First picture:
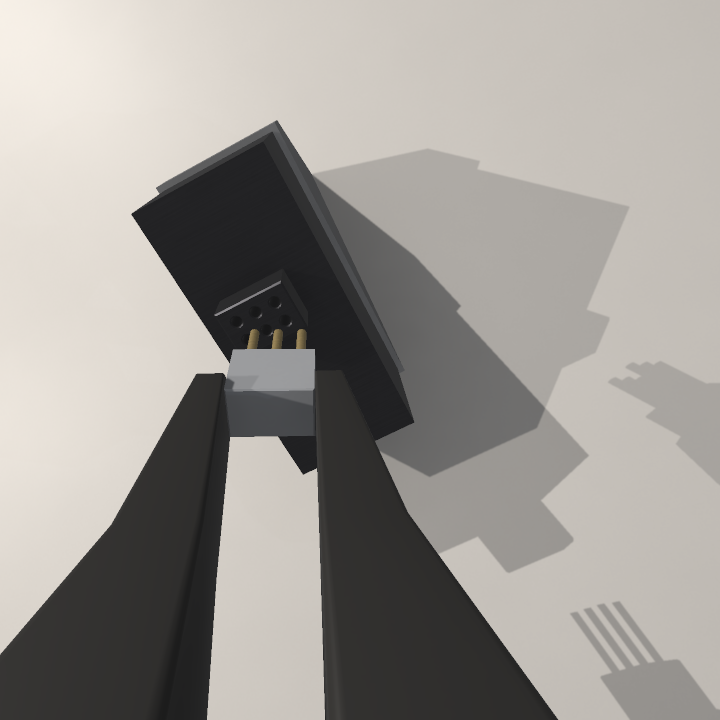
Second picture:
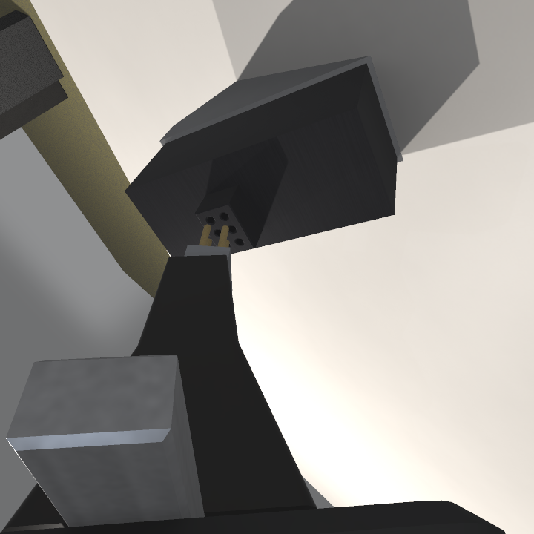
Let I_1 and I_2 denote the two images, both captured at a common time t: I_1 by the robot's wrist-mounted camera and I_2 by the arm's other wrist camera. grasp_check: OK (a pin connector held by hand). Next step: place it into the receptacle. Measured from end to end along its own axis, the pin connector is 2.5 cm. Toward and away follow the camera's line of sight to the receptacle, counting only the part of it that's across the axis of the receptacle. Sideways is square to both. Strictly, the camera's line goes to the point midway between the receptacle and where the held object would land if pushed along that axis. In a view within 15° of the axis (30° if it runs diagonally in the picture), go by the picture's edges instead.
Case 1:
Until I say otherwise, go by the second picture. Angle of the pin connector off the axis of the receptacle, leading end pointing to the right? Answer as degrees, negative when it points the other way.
-8.7
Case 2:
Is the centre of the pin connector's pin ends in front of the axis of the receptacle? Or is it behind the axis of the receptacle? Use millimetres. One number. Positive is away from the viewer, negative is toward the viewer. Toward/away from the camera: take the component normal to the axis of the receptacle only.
-4.7
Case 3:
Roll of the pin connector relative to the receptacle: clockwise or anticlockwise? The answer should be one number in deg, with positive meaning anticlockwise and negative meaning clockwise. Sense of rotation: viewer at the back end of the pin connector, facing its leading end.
-27.4
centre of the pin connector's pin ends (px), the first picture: [278, 343]
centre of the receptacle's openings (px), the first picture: [261, 321]
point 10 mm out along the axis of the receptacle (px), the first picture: [257, 337]
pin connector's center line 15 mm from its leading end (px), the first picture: [274, 382]
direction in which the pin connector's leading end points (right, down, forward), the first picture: [-0.05, -0.54, 0.84]
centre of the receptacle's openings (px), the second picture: [225, 231]
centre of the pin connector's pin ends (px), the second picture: [217, 241]
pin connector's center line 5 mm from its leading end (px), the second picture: [214, 252]
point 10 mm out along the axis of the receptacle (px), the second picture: [215, 251]
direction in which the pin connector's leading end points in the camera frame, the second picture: [0.07, -0.68, 0.73]
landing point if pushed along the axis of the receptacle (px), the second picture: [228, 220]
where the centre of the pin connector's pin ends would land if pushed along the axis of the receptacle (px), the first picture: [281, 325]
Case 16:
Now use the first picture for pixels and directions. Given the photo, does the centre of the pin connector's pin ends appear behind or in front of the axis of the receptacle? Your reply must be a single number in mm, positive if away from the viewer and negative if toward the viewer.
0.3
